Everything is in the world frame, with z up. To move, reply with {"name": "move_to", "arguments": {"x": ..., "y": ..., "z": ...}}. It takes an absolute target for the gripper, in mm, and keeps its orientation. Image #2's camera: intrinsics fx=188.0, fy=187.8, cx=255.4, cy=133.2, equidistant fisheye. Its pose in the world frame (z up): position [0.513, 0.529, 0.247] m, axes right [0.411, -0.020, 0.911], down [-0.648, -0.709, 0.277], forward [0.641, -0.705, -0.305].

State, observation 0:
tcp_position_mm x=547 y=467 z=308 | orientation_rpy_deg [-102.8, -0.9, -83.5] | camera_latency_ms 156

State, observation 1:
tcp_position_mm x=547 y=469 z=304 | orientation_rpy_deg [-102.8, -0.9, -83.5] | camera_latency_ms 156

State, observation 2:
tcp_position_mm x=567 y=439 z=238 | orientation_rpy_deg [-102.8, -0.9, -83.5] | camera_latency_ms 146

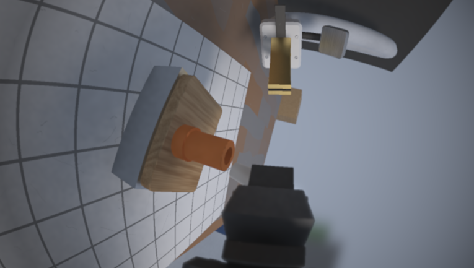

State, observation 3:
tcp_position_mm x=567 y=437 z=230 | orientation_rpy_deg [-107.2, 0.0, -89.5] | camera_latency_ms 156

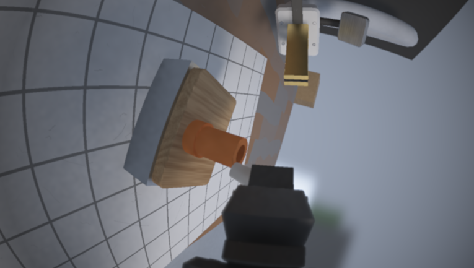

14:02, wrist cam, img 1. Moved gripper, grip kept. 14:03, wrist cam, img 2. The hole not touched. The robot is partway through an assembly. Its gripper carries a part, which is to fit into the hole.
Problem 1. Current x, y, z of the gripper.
x=567 y=437 z=230
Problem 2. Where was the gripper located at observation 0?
x=547 y=467 z=308
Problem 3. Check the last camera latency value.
156 ms
